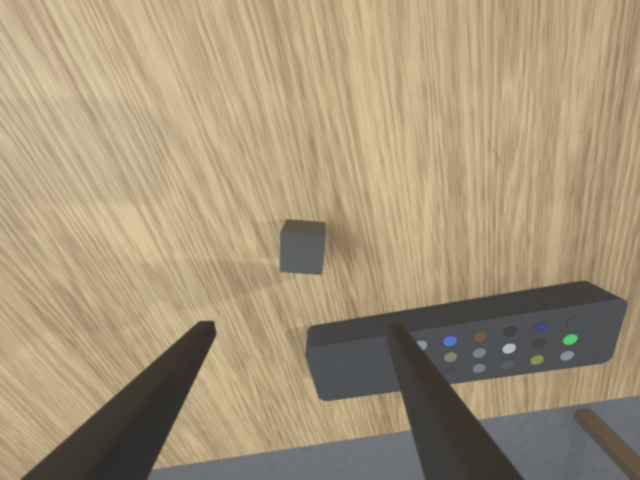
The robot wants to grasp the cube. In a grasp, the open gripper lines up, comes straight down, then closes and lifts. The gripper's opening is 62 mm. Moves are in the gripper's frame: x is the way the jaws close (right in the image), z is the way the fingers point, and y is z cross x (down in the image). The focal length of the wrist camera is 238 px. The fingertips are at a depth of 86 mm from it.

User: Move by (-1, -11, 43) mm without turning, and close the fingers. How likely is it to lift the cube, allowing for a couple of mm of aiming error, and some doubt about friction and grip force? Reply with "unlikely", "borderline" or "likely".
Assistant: likely

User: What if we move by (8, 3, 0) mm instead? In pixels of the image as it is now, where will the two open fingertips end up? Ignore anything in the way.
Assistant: (237, 335) and (406, 337)

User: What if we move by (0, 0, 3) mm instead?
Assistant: (218, 322) and (384, 324)

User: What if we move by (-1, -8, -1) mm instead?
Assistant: (206, 311) and (386, 314)

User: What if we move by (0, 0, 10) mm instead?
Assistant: (225, 310) and (380, 312)

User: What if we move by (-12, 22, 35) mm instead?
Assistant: (227, 313) and (343, 315)

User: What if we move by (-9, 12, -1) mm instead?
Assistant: (196, 354) and (360, 356)
